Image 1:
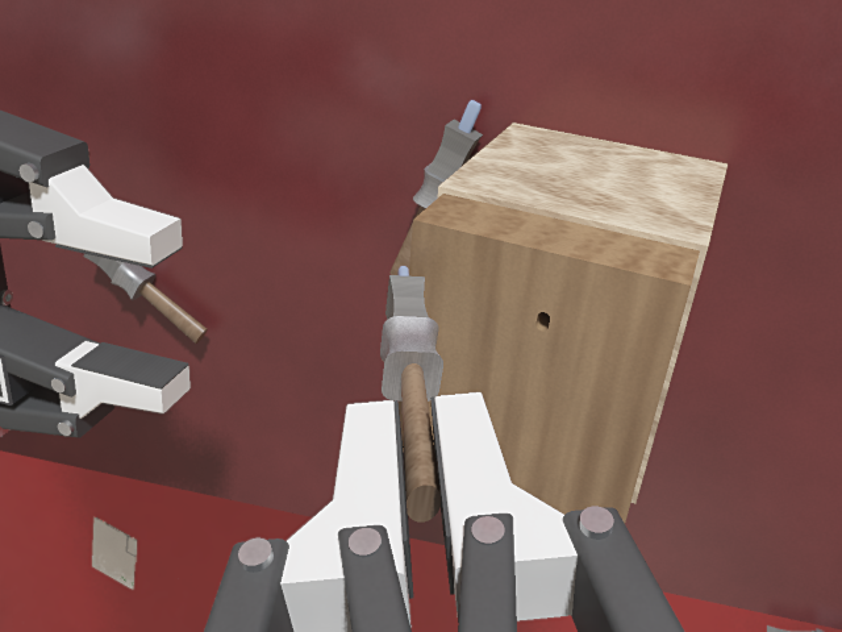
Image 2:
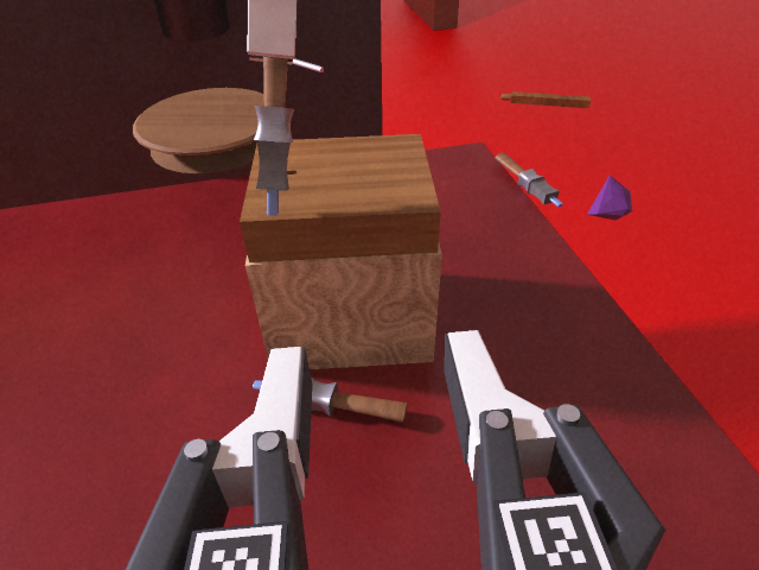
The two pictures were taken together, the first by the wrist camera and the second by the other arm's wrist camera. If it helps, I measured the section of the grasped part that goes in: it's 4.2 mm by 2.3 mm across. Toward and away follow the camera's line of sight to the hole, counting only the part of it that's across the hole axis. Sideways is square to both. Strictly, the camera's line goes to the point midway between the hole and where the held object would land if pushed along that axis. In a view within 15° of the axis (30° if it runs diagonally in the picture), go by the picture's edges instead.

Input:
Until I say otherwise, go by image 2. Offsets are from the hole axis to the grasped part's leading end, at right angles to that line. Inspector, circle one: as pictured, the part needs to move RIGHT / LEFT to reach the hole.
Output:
Right

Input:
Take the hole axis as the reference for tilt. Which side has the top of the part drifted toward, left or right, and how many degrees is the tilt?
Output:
Right, 10.6°

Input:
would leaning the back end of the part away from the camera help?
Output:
no

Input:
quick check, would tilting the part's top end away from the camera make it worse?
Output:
yes

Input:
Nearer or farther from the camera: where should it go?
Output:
farther
